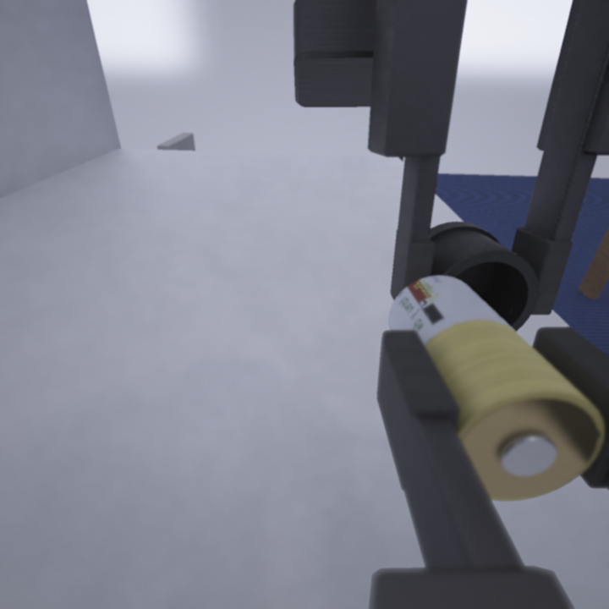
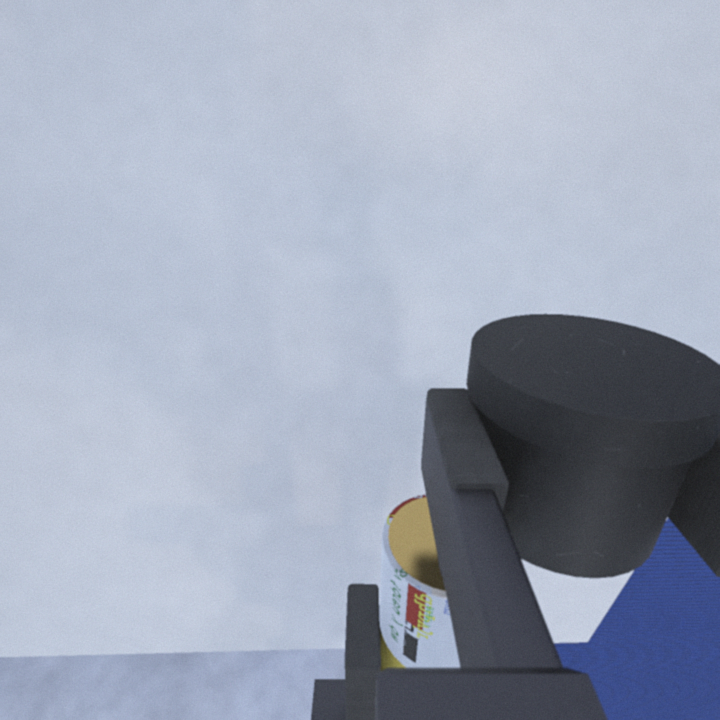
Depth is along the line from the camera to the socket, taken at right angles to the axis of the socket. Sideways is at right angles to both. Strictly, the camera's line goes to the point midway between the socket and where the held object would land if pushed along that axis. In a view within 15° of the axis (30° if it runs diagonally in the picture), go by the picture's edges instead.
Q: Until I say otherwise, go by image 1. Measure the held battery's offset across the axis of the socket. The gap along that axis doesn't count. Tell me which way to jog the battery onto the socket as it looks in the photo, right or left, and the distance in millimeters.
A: Right, 14.0 millimeters
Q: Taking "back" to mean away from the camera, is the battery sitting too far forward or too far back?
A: too far forward
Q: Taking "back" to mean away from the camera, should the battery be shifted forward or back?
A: back
